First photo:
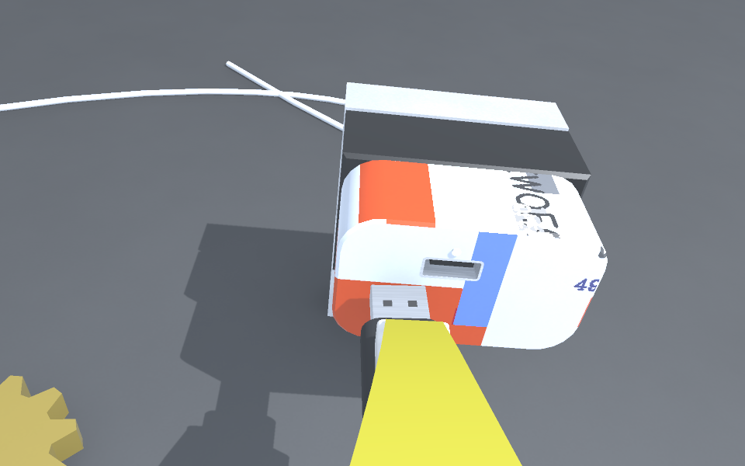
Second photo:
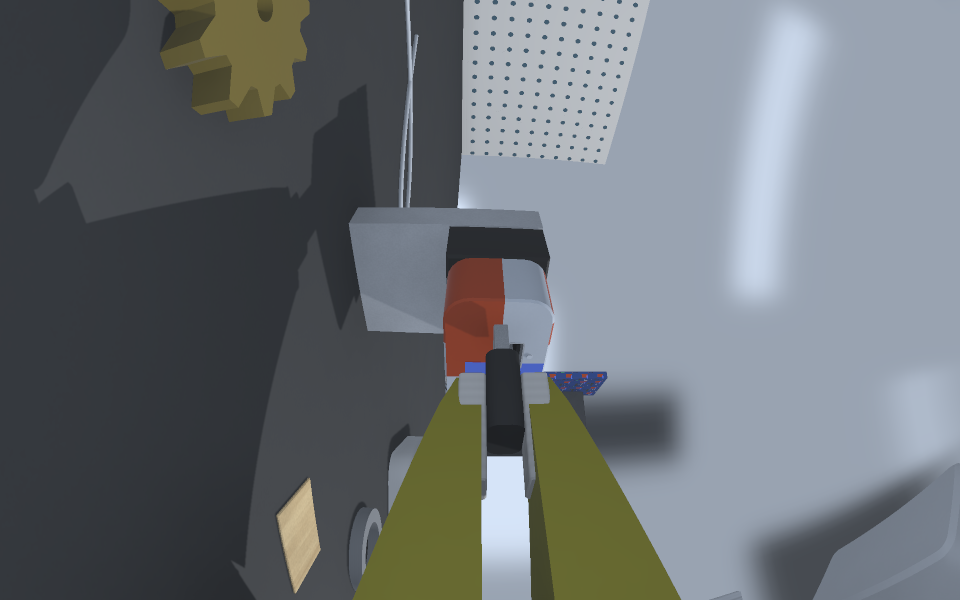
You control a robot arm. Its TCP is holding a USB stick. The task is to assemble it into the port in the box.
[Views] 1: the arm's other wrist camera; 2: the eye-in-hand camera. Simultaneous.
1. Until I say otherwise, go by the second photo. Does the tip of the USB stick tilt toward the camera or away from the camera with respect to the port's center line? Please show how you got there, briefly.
If it were straight, the USB stick would be seen about 44° from end-on
It's seen about 46° from end-on
Its tail end leans 46 - 44 = 2° away from the camera, so its tip points toward the camera
Final answer: Toward
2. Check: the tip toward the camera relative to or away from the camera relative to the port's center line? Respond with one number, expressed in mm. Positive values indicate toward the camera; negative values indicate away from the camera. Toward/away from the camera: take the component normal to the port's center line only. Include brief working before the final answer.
The second photo: tip at (500,337), port at (514,356)
The first photo: tip at (397,291), port at (451,269)
Let g be the gap along the axis, d the offset away from the second photo's camera, and s the offset to the right in the second photo
s ≈ -4.5 mm
In the second photo it looks -6.6 mm out along the axis: 0.73 g + 0.68 d + 0.01 s = -6.6
In the first photo it looks -12.5 mm across the axis (right is positive): 0.99 d + 0.17 s = -12.5
Solving: g = 2.1 mm, d = -11.9 mm
Final answer: 11.9
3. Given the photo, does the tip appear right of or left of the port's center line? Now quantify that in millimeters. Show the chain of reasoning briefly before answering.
Tip at (500,337), port at (514,356)
Gap along the axis ≈ 2.1 mm
Pushed straight in, it lands at (499,332)
Its miss has a component of 13.3 px left
Scale that way ≈ 2.93 px/mm
Offset = 13.3 / 2.93 = 4.5 mm
Final answer: Left, 4.5 mm
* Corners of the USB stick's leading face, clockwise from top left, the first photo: (370,283), (425,285), (423,299), (369,298)
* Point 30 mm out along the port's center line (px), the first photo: (469,383)
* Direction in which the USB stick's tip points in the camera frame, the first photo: [-0.04, -0.63, 0.78]
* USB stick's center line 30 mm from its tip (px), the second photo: (503,415)
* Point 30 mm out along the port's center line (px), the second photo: (520,428)
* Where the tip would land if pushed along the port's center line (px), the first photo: (396,285)
